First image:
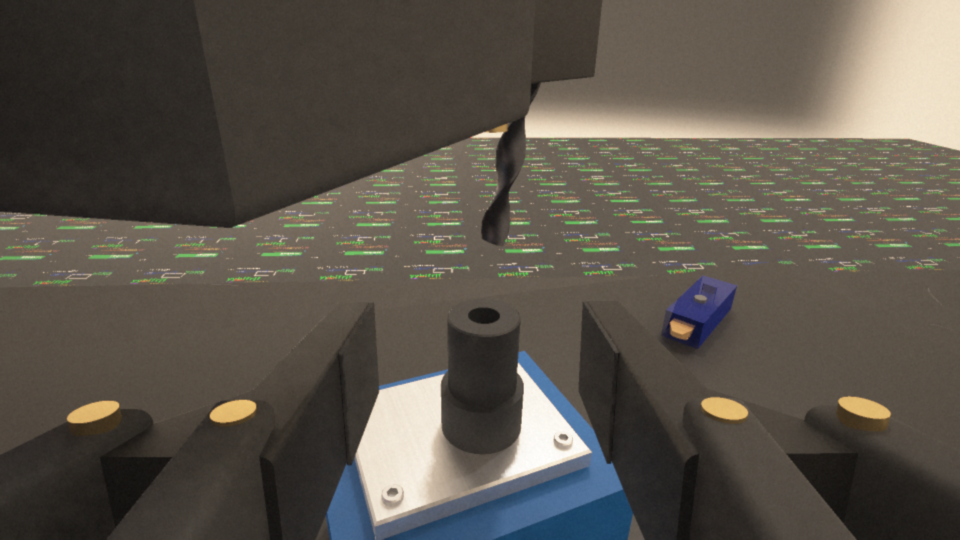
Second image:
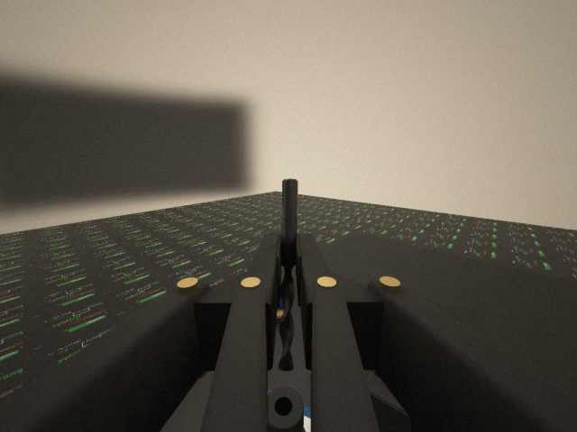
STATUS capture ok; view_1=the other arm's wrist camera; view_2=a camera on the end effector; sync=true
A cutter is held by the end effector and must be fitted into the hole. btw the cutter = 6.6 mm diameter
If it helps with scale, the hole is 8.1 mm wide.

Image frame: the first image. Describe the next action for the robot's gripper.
Swing the cutter's rear end 10 degrees left and 9 degrees to the near side, pivoting on its bottom. Shift the cutter 1.5 mm left. Then push it straight in.
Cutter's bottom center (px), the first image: (492, 241)
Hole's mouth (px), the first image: (484, 315)
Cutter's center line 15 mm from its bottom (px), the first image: (505, 177)
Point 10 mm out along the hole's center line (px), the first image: (484, 279)
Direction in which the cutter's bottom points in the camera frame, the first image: [-0.19, 0.94, 0.28]
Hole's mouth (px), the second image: (283, 406)
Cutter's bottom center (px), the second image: (285, 368)
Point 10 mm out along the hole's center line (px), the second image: (283, 388)
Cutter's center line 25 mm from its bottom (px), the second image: (287, 311)
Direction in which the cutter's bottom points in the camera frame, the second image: [-0.02, 1.00, 0.03]
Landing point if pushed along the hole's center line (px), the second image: (286, 403)
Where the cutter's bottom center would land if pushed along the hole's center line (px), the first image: (489, 315)
